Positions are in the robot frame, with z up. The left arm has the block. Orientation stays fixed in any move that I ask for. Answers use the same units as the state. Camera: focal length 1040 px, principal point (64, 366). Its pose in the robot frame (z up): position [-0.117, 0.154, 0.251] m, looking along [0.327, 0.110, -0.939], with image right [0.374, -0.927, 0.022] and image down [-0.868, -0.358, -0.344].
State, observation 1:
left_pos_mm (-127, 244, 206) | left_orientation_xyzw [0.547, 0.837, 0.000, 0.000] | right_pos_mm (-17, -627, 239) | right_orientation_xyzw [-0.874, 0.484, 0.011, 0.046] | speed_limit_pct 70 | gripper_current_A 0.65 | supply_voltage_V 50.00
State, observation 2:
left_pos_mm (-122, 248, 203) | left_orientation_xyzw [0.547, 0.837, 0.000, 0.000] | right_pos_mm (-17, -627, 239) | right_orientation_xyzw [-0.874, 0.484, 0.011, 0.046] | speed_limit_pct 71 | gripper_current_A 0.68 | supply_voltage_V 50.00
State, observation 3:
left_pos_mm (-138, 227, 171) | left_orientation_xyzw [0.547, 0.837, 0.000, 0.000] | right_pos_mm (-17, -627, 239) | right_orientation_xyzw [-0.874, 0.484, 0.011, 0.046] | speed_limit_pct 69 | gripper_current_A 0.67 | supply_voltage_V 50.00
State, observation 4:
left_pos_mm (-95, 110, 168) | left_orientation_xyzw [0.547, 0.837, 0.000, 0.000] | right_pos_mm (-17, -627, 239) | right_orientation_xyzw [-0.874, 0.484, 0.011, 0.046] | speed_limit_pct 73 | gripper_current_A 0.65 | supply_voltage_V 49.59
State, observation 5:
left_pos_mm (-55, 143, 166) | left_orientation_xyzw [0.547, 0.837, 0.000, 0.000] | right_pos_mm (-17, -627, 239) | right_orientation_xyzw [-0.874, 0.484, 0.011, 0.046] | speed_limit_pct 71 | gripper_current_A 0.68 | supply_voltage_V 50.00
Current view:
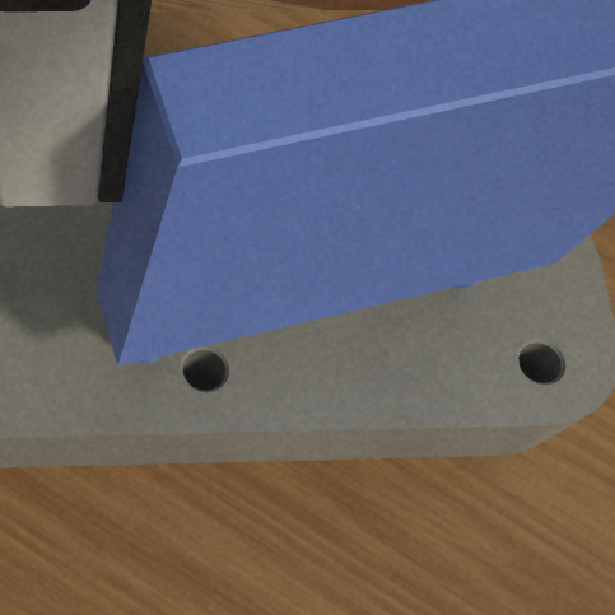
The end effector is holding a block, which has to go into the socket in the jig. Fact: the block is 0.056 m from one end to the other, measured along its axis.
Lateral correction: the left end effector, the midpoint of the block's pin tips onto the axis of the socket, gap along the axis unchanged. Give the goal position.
(-59, 133, 166)
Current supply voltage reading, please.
50.00 V
